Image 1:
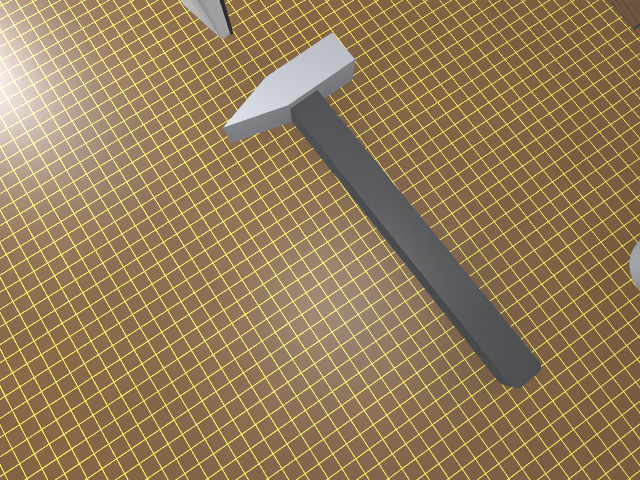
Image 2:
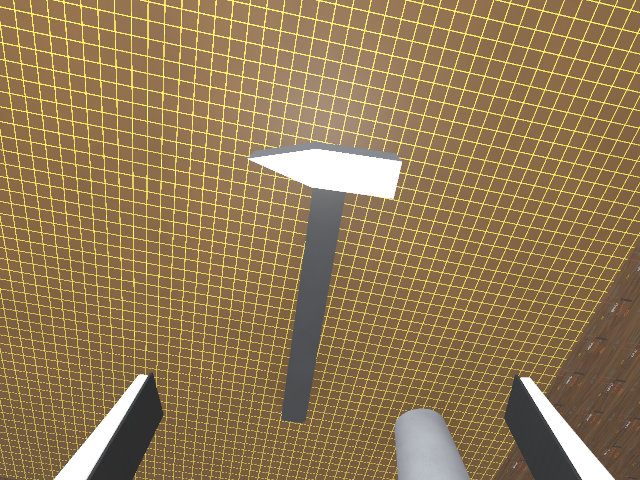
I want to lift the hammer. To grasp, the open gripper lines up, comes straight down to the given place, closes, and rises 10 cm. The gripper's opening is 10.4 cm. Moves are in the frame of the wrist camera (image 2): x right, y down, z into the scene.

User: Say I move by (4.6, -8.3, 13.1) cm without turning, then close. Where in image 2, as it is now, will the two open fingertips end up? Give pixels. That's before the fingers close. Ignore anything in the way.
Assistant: (315, 182) and (478, 181)

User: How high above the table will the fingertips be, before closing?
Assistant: 0.8 cm

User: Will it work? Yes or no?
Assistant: No
